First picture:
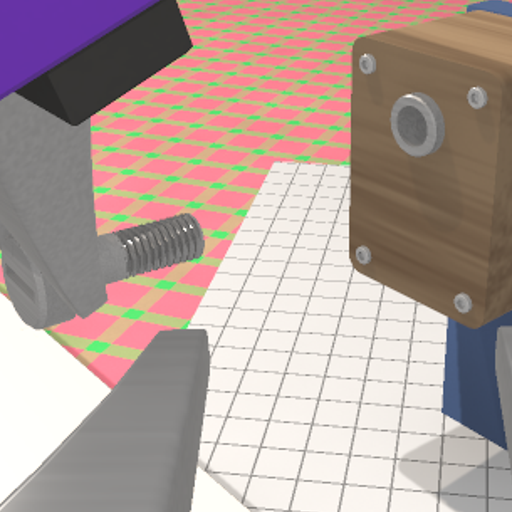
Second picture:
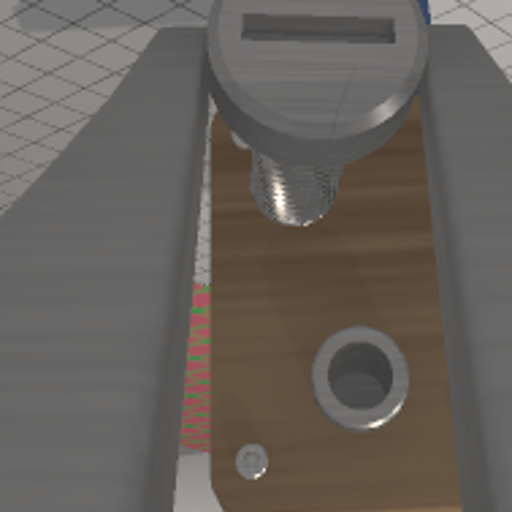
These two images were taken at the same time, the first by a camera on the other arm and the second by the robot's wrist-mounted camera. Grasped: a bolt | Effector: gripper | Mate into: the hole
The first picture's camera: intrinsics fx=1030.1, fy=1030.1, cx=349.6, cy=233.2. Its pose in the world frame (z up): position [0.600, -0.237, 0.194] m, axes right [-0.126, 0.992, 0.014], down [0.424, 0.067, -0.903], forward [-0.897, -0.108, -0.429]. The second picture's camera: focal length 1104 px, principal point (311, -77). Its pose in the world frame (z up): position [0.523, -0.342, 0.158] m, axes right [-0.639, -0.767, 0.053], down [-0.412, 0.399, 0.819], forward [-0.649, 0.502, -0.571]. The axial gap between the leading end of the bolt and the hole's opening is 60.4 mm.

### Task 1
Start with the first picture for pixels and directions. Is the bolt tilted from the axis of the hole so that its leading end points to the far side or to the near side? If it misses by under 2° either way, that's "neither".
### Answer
near side
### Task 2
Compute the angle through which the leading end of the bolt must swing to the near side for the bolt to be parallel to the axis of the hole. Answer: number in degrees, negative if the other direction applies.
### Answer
-3.0
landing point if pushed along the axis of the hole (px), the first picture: (438, 150)
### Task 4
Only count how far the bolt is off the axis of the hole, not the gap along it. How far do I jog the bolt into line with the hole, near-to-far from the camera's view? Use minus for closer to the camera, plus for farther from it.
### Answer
+5.3 mm
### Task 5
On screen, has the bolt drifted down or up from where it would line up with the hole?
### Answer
Down
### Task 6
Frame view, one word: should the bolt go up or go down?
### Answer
up
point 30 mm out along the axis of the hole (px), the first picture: (301, 161)
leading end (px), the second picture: (293, 185)
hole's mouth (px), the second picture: (360, 375)
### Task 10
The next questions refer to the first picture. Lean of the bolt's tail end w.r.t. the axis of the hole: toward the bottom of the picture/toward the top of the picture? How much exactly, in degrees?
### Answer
up, 3.4°
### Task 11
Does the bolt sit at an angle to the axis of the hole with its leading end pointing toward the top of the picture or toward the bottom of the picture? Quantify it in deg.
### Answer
down, 3.4°
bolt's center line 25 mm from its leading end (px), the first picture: (50, 274)
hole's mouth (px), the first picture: (411, 126)
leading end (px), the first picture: (193, 235)
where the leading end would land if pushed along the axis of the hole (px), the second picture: (302, 355)
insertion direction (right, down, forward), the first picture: [0.73, -0.28, 0.62]
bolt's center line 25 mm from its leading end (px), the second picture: (313, 60)
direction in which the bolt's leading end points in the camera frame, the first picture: [0.78, -0.23, 0.59]
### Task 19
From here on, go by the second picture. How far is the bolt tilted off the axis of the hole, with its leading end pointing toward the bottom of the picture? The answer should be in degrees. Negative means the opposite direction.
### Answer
-1.4
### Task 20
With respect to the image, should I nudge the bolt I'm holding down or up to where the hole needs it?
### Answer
down
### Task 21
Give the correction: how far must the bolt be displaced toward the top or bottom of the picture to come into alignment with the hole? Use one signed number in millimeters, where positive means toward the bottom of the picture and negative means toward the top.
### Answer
+2.6 mm
